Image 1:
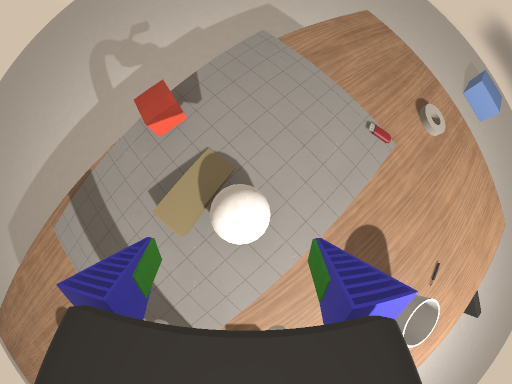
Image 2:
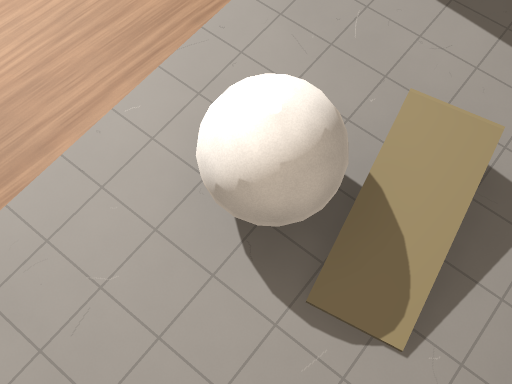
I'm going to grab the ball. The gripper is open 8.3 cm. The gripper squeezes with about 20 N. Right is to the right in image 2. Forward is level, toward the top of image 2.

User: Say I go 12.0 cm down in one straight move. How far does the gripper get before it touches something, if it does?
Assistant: All the way
